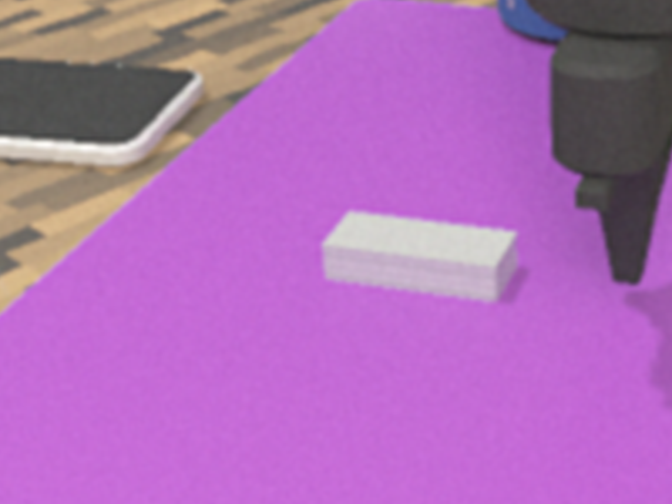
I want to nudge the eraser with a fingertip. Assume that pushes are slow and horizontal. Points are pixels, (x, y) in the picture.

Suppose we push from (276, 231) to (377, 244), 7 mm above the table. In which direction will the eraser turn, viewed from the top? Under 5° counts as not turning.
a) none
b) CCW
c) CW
a
